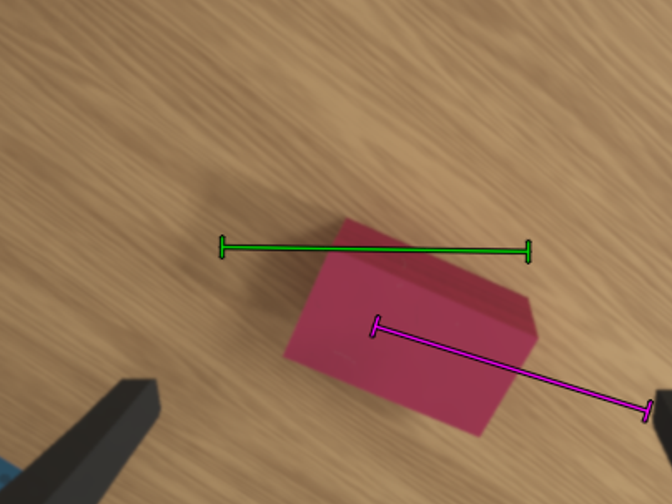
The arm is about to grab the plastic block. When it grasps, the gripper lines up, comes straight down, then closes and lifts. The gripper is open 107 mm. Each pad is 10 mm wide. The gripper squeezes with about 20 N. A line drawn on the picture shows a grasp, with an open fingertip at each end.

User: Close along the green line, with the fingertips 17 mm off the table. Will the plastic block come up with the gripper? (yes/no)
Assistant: no
